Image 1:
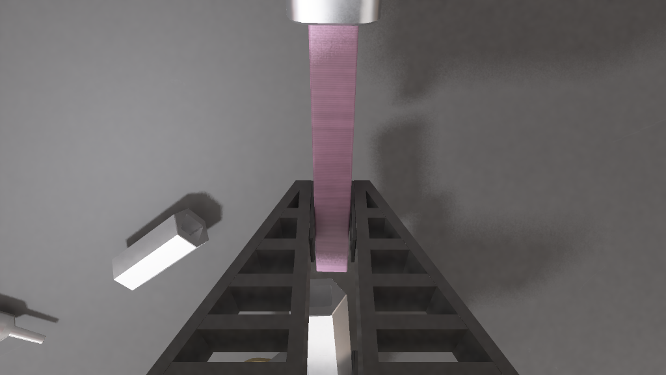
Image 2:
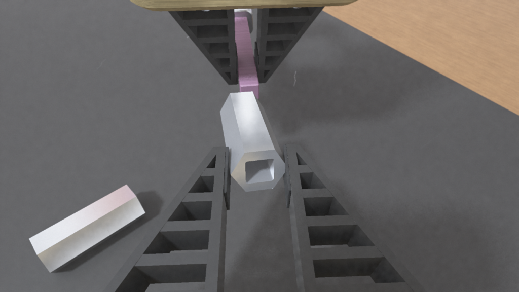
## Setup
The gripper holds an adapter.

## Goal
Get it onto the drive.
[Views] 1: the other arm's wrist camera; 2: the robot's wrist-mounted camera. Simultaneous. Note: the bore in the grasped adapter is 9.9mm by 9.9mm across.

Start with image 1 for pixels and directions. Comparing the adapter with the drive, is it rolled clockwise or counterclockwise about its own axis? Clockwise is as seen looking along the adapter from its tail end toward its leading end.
clockwise

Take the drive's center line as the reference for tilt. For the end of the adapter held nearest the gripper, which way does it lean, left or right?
right

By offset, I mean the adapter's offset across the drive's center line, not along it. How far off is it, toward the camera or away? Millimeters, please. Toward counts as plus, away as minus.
+2.3 mm

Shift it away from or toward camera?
Away

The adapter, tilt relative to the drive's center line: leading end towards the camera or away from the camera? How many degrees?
12° away

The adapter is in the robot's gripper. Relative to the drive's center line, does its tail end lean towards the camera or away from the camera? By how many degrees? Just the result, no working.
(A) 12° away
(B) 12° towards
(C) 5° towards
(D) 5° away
B
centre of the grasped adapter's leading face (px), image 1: (317, 295)
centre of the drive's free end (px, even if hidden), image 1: (332, 260)
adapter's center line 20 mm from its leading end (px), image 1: (321, 338)
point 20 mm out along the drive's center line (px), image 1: (332, 298)
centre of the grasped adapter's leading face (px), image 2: (241, 109)
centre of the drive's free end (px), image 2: (249, 92)
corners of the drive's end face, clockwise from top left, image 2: (241, 86), (258, 85), (258, 98), (242, 100)
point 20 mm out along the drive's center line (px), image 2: (253, 119)
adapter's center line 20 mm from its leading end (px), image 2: (248, 132)
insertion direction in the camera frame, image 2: [-0.11, -0.73, 0.68]
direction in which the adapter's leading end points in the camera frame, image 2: [-0.18, -0.57, 0.80]
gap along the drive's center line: 15.1 mm
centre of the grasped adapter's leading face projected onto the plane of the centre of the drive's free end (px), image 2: (239, 89)
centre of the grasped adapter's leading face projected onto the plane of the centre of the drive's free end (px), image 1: (316, 267)

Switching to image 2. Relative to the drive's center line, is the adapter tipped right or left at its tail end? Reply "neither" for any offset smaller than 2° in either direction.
right

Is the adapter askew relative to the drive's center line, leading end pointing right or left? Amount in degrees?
5° left
